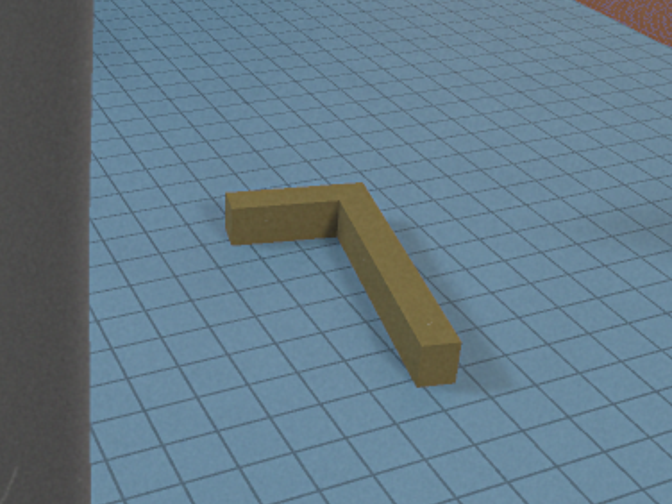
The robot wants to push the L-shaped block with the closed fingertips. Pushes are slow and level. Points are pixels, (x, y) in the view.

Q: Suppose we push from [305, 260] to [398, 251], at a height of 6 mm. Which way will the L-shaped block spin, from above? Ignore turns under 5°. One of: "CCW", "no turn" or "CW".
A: CW
